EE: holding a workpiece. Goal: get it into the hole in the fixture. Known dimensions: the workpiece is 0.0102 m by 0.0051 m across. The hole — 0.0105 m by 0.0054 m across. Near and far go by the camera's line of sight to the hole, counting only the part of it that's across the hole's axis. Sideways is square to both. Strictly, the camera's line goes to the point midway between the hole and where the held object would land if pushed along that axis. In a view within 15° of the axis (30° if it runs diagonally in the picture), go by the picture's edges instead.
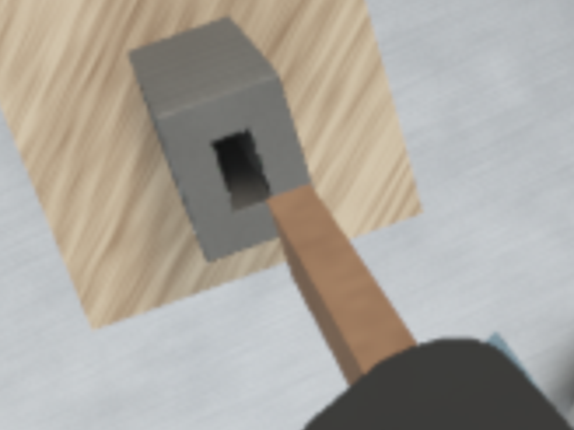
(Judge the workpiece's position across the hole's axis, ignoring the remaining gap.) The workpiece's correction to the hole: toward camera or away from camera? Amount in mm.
Away from camera, 2 mm.

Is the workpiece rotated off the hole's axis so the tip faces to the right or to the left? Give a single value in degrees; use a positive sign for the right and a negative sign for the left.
0

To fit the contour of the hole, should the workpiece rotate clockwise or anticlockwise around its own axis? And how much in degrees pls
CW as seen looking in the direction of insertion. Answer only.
1° clockwise

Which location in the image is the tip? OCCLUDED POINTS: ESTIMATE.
(300, 230)

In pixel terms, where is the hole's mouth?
(242, 171)

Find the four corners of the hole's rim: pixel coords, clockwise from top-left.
(211, 142), (250, 128), (272, 199), (235, 212)

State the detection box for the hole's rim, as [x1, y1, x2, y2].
[211, 128, 272, 212]

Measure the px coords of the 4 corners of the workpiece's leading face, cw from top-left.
(270, 200), (306, 187), (329, 260), (294, 273)

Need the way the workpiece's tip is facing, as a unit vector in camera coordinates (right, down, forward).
[-0.04, -0.44, 0.90]

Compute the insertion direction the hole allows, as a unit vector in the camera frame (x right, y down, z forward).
[-0.04, -0.44, 0.90]

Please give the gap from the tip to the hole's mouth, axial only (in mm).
29

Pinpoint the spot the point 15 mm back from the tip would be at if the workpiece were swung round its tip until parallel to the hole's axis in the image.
(334, 287)

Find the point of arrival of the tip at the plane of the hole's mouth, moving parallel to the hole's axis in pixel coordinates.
(250, 148)
